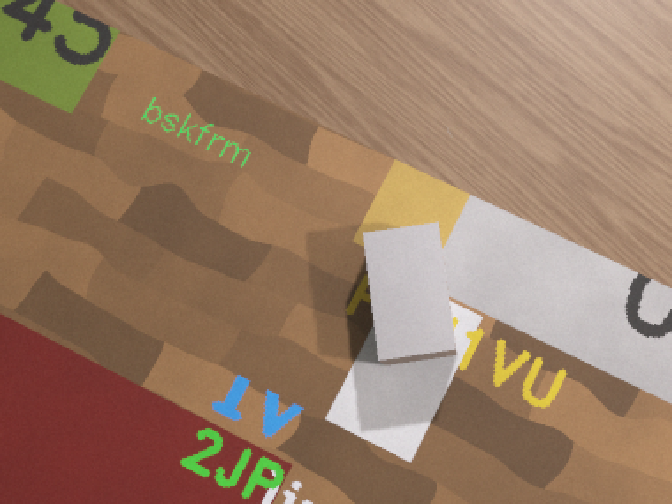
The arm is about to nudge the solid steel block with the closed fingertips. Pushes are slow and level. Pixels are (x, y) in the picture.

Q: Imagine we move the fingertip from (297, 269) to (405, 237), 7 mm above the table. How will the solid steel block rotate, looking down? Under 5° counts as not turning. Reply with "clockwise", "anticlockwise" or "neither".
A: clockwise
